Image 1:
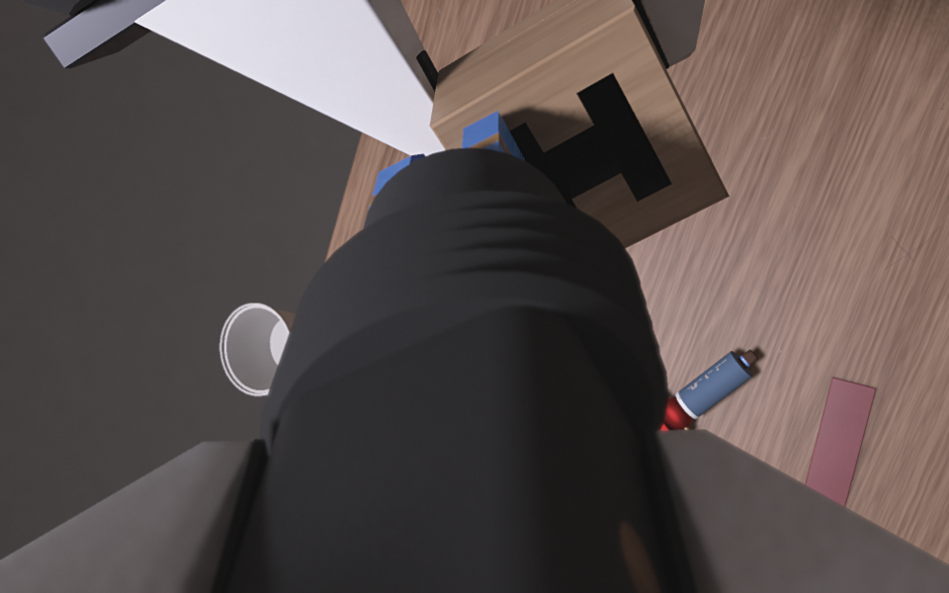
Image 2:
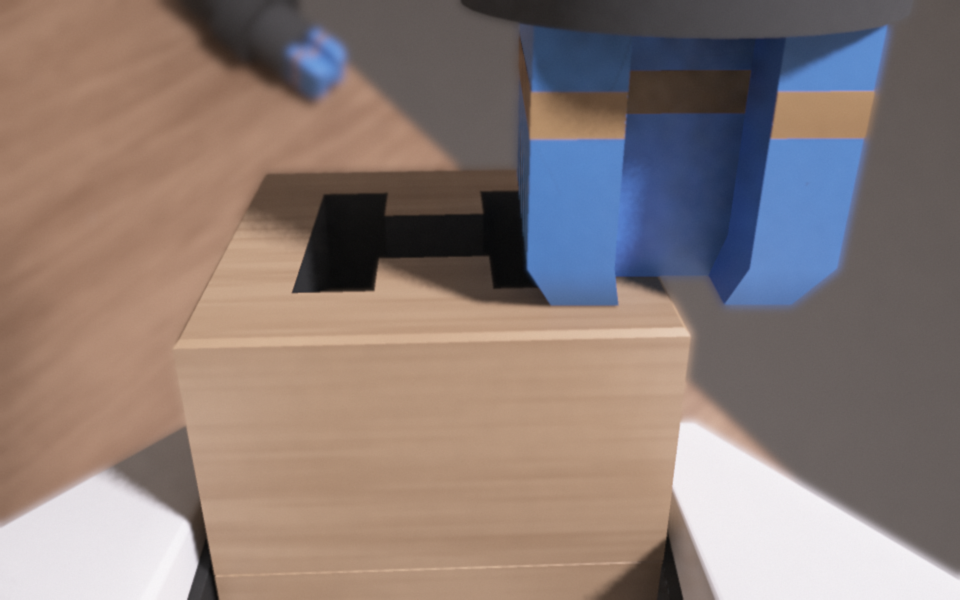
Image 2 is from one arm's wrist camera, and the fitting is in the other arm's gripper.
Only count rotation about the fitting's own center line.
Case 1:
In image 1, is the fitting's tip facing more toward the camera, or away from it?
Away

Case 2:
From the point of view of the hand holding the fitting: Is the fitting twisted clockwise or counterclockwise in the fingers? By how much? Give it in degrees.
Counterclockwise, 27 deg

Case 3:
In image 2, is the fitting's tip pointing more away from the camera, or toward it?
Away
